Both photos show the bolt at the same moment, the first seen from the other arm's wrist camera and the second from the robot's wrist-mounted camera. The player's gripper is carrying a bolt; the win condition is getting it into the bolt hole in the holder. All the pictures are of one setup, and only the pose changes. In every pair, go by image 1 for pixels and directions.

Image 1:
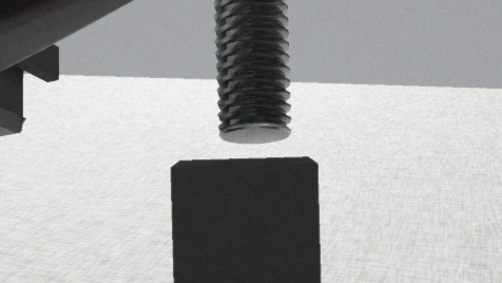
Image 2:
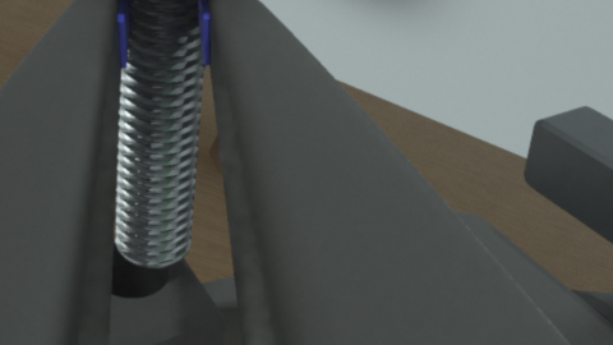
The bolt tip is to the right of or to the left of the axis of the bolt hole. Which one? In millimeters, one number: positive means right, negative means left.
-0.5

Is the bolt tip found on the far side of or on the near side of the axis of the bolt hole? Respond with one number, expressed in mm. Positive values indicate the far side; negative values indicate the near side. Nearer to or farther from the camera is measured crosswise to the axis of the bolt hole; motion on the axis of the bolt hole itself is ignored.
-4.3

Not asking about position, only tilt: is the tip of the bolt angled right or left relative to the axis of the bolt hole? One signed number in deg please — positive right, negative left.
0

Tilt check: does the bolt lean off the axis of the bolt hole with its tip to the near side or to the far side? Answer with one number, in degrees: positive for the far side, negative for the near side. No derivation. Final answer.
1

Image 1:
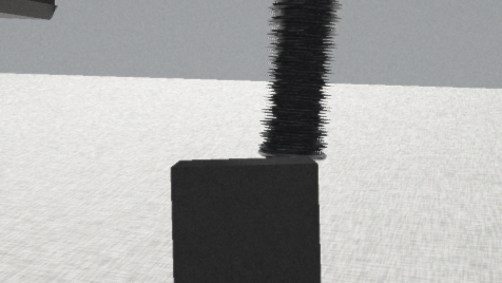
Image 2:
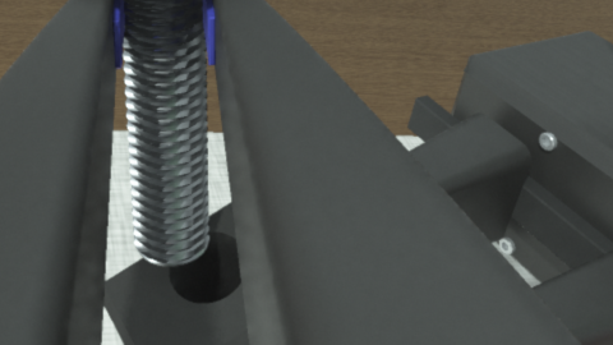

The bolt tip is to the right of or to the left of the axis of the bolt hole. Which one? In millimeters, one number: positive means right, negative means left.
7.5

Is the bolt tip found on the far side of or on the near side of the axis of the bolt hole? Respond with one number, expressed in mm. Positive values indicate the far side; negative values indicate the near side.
3.9

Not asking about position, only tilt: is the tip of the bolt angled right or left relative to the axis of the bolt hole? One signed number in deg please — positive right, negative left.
-6

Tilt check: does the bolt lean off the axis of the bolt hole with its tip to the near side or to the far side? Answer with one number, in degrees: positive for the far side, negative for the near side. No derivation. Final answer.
18

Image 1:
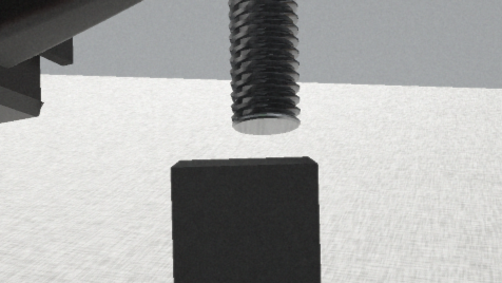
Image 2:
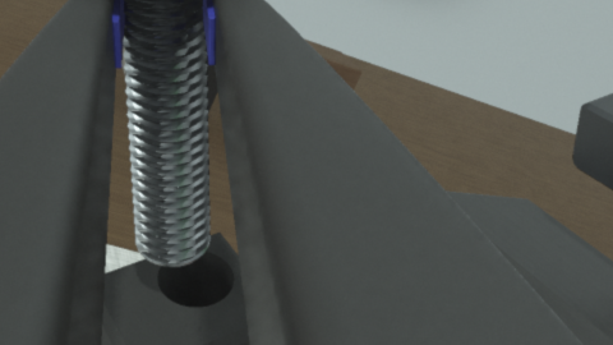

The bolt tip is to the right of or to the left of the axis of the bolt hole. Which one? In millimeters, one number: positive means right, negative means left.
2.0

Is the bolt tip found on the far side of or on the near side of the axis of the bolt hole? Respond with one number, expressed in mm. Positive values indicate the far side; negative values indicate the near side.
4.1

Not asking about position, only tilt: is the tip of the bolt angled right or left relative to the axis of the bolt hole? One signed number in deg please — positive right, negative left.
0

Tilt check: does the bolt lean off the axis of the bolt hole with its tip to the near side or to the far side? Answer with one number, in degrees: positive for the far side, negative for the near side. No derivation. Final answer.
0
